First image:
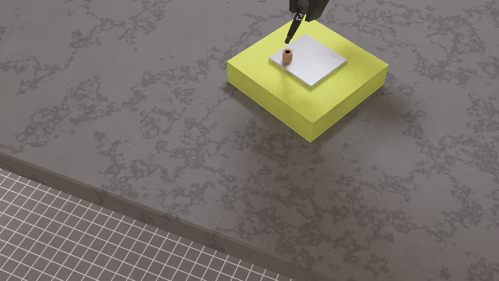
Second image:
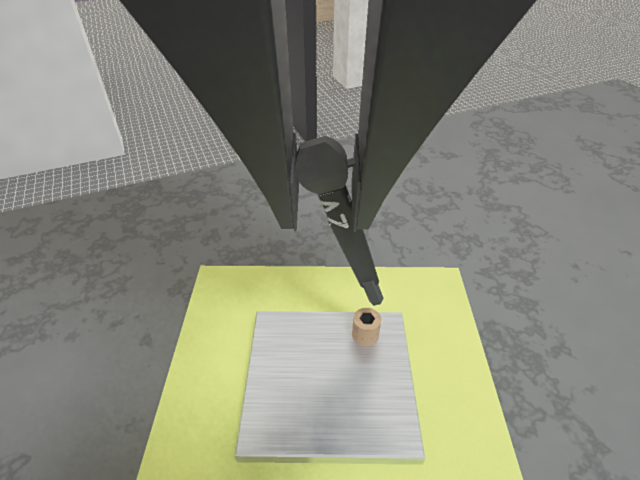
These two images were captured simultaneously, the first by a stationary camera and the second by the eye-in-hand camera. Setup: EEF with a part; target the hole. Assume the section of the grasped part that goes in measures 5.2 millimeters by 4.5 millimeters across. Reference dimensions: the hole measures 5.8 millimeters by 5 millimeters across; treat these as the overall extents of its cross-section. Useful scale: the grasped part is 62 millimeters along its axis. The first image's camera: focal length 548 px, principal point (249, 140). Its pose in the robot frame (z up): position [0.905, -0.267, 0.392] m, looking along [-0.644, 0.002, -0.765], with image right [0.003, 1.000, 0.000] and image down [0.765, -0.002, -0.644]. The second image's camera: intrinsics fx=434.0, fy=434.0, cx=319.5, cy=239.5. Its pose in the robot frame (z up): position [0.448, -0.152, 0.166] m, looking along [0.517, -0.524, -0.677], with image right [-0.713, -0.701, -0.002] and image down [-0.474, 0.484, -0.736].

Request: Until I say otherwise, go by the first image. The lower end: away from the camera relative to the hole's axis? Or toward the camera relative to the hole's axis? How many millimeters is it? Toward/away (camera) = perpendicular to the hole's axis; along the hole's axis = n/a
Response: 1.8 mm away

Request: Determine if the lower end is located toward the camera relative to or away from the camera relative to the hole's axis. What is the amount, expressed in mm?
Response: 1.8 mm away

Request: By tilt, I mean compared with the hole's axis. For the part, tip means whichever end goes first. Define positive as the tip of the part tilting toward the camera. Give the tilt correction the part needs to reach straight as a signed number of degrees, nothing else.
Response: 13

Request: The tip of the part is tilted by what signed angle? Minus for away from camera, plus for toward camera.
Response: -13°

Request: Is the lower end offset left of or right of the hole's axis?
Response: left

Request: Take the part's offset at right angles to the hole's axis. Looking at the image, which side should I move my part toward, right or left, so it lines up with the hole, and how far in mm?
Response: Right, 1.5 mm
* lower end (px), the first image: (286, 42)
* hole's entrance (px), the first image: (287, 51)
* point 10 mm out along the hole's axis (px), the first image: (288, 43)
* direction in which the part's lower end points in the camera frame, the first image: [-0.23, 0.43, 0.87]
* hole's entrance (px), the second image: (367, 318)
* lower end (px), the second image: (376, 300)
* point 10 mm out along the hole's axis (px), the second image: (369, 300)
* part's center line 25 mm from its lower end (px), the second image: (355, 248)
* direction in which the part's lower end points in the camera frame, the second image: [0.33, 0.70, 0.64]
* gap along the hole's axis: 10.3 mm
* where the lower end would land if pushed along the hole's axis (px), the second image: (374, 319)
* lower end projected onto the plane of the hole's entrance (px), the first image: (286, 50)

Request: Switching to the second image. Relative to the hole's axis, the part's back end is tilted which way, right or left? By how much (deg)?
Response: 19 degrees left
